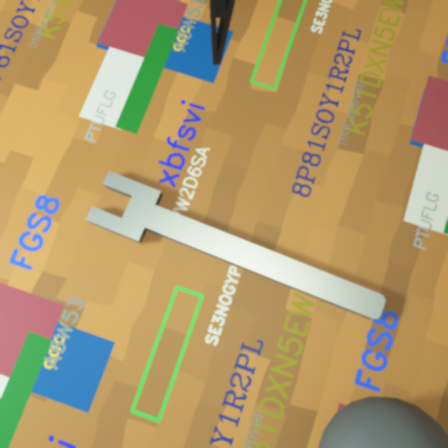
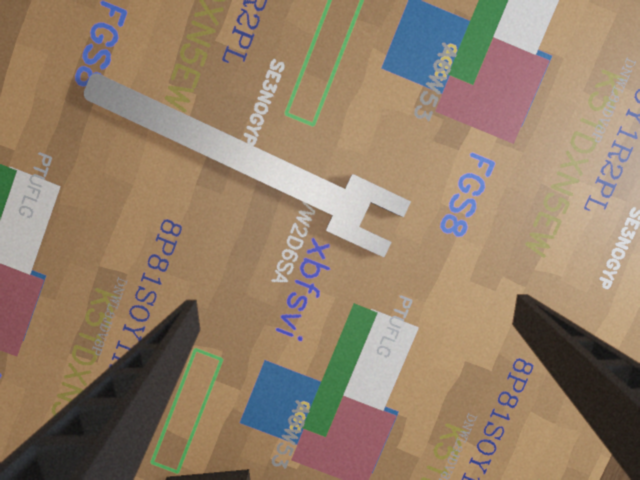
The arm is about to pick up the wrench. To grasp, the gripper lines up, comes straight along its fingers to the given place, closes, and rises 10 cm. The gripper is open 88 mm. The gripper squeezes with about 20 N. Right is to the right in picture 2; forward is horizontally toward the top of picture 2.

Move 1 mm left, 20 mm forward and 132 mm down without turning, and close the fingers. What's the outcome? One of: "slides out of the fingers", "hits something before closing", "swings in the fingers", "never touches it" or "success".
success

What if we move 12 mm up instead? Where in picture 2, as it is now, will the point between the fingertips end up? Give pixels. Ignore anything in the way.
[360, 324]

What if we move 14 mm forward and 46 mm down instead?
[346, 245]

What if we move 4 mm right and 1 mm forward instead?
[371, 309]

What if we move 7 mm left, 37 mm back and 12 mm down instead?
[328, 420]
